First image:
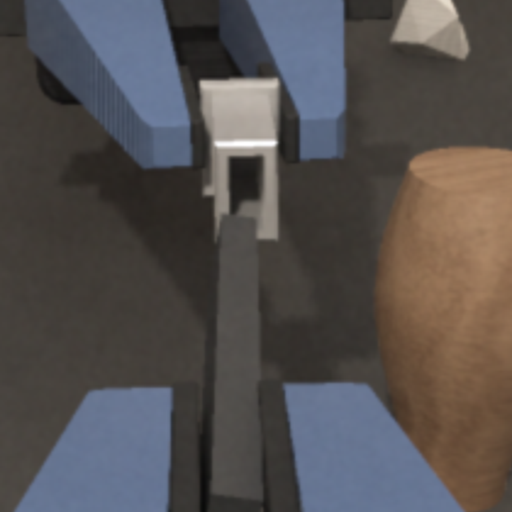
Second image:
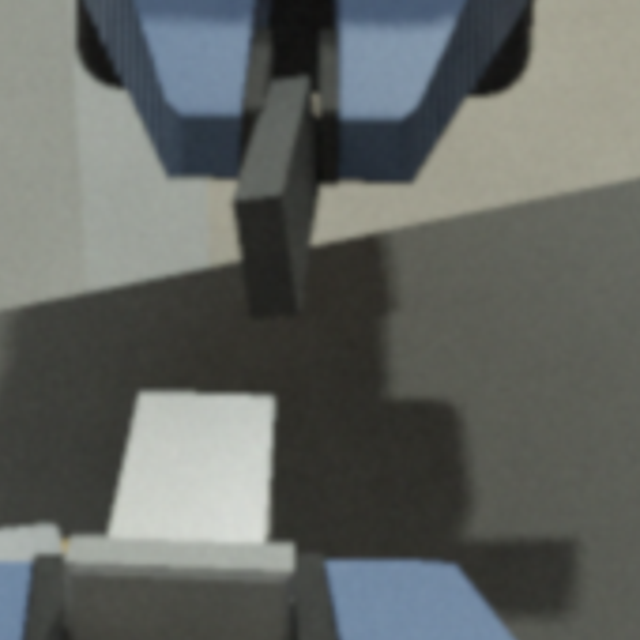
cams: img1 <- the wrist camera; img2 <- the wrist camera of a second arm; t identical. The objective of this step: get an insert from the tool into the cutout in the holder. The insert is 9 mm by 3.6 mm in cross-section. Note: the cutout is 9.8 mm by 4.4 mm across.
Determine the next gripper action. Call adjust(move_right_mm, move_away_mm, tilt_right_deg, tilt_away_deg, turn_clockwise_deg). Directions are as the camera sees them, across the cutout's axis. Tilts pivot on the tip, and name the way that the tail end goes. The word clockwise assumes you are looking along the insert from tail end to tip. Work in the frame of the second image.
adjust(-2.2, 4.4, -2, -4, -10)
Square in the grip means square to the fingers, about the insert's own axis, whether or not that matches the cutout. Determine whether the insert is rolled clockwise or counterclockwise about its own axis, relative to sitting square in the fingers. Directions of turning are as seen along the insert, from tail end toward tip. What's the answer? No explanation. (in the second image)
clockwise
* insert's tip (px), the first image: (232, 255)
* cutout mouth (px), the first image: (246, 193)
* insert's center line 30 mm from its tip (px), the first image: (229, 425)
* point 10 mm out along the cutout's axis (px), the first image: (249, 223)
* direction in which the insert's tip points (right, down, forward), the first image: [0.03, -0.44, 0.90]
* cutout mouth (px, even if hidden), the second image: (205, 493)
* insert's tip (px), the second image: (265, 258)
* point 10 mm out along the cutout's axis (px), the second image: (215, 423)
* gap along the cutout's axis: 29.4 mm
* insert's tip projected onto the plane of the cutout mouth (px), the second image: (250, 430)
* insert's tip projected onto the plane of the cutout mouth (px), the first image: (225, 161)
